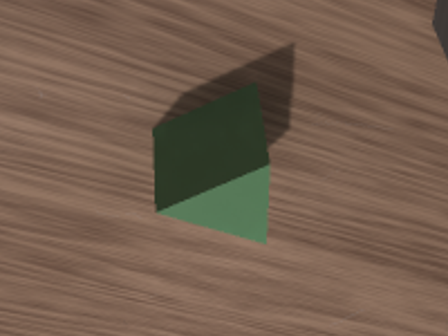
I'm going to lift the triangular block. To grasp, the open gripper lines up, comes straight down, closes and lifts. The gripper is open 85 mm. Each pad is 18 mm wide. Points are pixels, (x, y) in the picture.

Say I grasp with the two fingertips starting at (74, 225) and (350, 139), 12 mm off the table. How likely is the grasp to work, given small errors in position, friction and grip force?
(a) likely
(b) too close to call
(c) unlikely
b
